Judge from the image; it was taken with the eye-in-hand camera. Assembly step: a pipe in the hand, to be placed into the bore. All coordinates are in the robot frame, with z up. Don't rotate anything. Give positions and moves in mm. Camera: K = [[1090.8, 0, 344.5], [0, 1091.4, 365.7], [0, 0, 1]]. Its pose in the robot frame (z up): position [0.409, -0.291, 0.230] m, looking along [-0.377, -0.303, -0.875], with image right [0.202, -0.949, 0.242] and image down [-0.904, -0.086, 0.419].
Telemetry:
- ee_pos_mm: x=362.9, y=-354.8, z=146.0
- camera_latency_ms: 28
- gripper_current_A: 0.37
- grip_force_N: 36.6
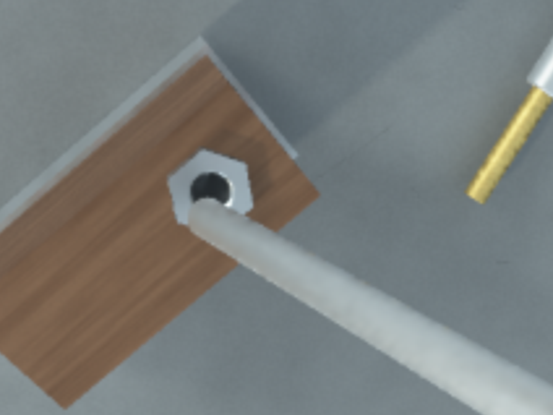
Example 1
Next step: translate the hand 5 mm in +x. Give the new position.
x=367.9, y=-354.8, z=146.0
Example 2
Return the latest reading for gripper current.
0.37 A
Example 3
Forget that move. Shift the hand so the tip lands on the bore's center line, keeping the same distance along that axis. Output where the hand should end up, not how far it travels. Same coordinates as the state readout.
x=364.6, y=-356.8, z=146.0
